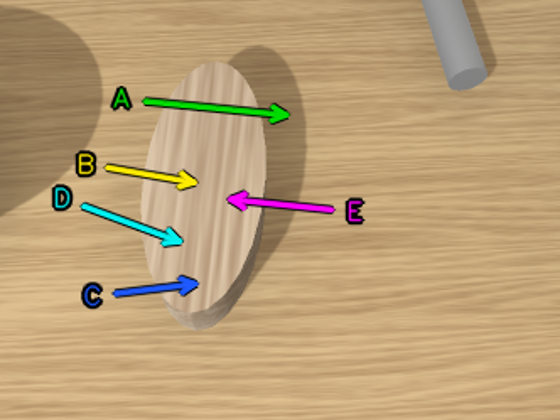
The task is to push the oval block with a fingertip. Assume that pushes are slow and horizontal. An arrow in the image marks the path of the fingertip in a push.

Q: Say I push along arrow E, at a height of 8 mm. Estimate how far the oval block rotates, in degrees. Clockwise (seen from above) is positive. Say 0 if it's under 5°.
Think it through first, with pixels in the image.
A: The push goes from (331, 209) to (231, 199).
In the image, it goes mostly left.
The center of mass is at (207, 189). Projected to the push's height, it's at (208, 196).
The push's line passes through the center of mass.
Pushing left, through the center of mass, slides it with almost no turn.
Answer: 0
